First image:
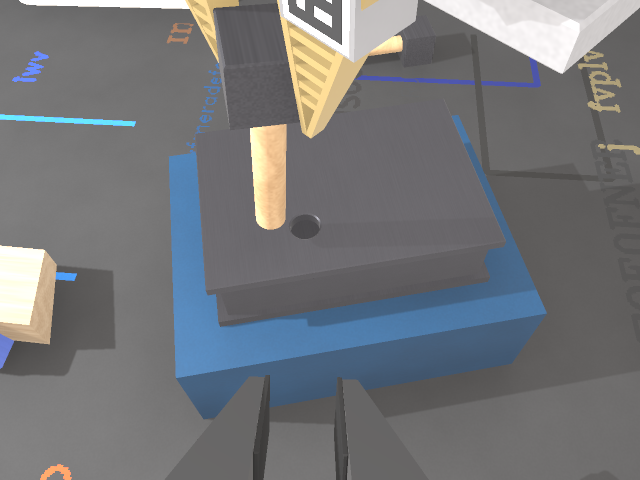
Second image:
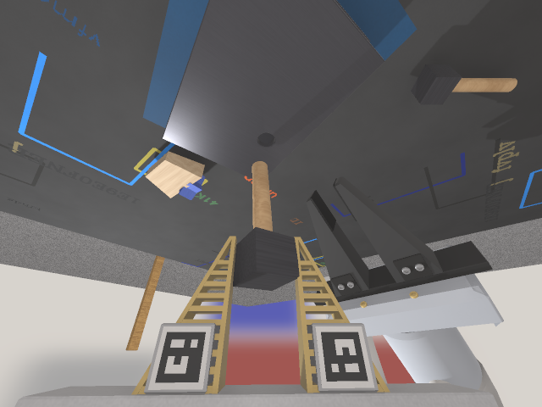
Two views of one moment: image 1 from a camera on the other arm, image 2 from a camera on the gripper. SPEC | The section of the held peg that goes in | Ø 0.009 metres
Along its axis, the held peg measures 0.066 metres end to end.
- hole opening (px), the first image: [305, 225]
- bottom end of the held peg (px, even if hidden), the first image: [270, 218]
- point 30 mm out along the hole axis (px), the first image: [300, 163]
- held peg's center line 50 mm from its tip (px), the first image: [267, 91]
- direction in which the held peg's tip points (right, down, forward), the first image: [-0.06, 0.55, 0.83]
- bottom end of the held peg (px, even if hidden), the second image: [259, 166]
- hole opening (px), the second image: [266, 140]
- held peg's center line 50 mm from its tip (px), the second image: [263, 244]
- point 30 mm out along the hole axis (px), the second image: [265, 180]
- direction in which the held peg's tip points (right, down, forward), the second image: [-0.07, -0.79, 0.61]
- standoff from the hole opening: 10 mm
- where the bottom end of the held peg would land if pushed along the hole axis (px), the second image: [260, 154]
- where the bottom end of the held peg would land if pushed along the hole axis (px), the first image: [273, 237]
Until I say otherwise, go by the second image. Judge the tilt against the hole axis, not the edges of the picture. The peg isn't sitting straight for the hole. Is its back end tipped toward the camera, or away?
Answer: Toward
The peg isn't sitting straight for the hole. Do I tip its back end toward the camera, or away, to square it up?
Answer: Away
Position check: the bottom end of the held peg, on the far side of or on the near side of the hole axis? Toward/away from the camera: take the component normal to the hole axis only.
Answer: far side
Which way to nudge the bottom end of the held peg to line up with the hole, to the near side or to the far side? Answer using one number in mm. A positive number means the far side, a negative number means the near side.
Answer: -10
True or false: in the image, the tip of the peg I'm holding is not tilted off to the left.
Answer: False
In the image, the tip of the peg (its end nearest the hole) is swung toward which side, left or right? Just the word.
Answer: left
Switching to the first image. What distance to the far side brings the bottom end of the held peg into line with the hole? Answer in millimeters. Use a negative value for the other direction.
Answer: 3
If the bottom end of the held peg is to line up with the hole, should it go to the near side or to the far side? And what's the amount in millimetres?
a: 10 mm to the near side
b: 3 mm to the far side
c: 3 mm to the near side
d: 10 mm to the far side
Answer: b
